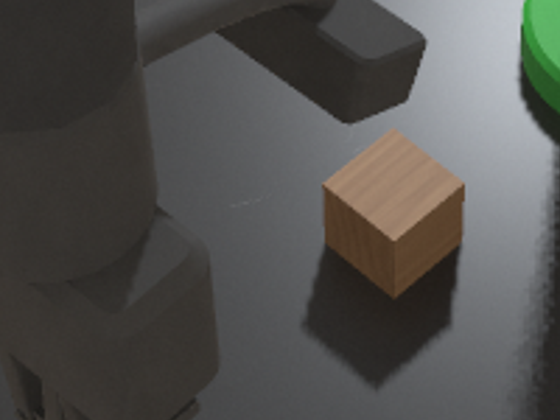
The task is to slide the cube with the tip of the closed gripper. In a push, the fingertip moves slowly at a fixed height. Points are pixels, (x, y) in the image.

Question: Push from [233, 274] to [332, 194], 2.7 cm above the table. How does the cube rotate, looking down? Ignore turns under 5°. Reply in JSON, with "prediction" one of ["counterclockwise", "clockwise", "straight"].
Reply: {"prediction": "clockwise"}
